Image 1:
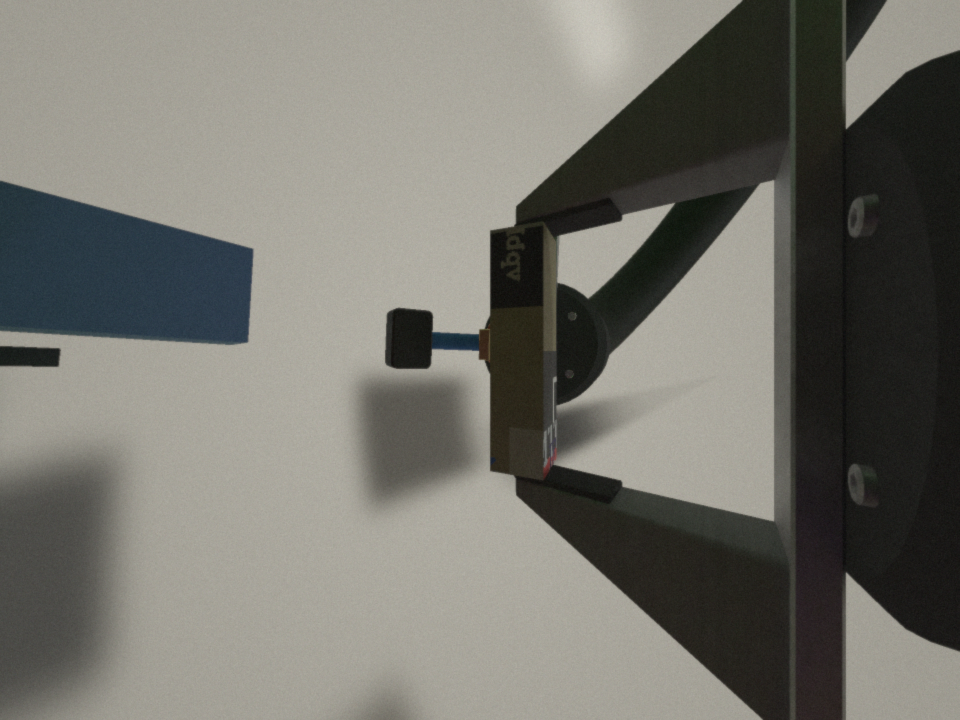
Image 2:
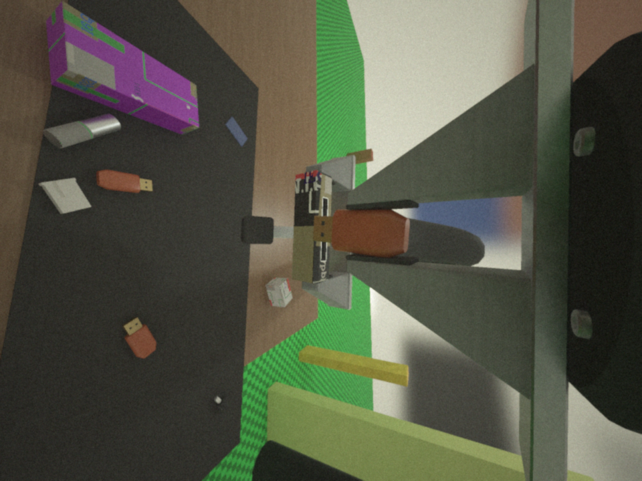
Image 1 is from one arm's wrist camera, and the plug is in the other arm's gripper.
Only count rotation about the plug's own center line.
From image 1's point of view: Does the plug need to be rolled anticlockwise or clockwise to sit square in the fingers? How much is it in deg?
0°
